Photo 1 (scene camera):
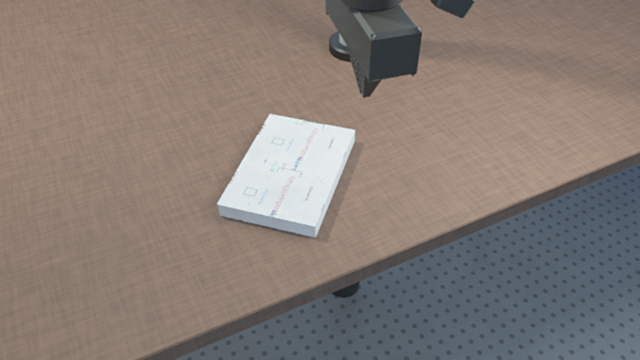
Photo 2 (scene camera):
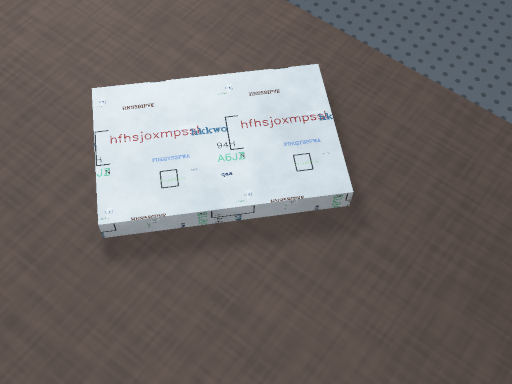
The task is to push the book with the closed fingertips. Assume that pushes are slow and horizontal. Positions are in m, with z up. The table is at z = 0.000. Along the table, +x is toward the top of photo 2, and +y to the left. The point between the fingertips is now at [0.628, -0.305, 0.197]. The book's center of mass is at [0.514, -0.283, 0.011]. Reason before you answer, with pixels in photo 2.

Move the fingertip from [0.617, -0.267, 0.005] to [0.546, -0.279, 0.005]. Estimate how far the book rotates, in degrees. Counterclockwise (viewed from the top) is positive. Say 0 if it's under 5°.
Center of mass: [217, 145]
Path: [204, 58] to [214, 119]
Looking along the push, its line passes 0.001 m left of the center of mass.
That leaves almost no lever to turn it.
Answer: 0
